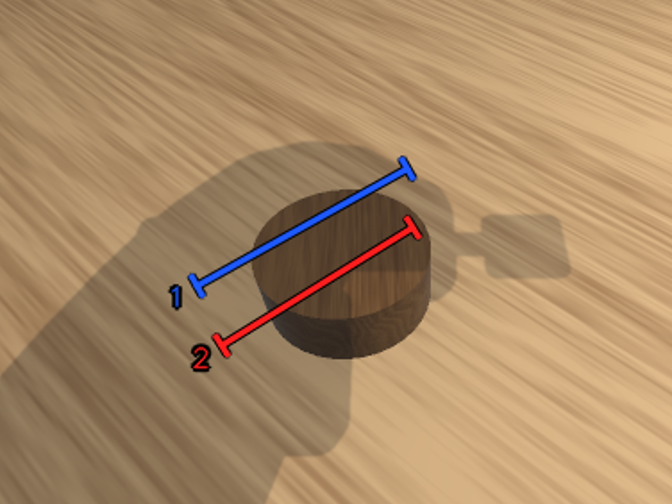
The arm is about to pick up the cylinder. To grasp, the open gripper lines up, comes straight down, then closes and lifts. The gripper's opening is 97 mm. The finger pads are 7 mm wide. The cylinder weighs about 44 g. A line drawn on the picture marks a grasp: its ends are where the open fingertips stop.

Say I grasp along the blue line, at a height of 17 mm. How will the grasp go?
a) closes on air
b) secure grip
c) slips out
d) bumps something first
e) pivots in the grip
c
